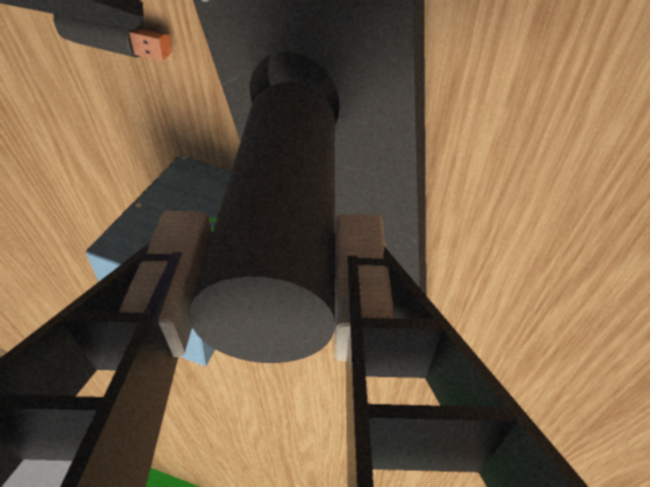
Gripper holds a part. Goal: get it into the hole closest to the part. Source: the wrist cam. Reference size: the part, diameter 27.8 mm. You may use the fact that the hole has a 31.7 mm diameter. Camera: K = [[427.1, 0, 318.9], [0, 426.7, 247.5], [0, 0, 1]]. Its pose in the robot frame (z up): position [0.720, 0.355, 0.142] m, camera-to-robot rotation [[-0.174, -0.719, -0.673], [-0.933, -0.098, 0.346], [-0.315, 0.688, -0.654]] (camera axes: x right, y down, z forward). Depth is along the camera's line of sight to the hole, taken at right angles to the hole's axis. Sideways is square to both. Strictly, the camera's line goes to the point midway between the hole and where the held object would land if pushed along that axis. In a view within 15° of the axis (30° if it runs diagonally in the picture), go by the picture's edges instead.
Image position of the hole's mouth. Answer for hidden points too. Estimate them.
(293, 100)
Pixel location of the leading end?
(291, 124)
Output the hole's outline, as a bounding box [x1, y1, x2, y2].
[249, 51, 339, 143]
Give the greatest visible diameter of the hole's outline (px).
100 px
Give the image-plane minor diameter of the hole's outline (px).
81 px
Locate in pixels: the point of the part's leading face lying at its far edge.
(271, 155)
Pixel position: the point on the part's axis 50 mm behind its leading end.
(276, 227)
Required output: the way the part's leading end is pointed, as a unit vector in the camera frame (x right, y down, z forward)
[0.03, -0.70, 0.72]
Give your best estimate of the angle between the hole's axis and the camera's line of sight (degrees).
35 degrees
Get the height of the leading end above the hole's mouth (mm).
8.0 mm
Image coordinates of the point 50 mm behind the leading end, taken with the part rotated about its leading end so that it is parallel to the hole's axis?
(219, 225)
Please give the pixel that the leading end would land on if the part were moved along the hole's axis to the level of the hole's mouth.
(300, 112)
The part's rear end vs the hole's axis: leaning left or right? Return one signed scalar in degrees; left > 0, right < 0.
-13
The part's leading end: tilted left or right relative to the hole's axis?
Left
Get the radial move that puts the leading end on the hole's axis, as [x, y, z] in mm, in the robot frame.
[4.1, 1.5, 0.0]
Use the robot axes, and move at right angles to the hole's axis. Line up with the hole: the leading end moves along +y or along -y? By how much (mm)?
+y, 1.5 mm
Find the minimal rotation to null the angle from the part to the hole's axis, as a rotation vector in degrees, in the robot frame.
[-17, 1, 0]
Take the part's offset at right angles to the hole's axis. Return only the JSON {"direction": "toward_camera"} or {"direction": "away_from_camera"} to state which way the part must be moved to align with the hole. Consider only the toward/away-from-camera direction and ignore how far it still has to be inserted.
{"direction": "toward_camera"}
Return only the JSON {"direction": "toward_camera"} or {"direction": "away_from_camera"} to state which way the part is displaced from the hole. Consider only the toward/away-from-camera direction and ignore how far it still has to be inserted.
{"direction": "away_from_camera"}
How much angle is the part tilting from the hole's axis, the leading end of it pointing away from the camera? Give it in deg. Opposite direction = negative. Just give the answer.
12
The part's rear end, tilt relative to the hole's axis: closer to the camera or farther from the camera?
Closer
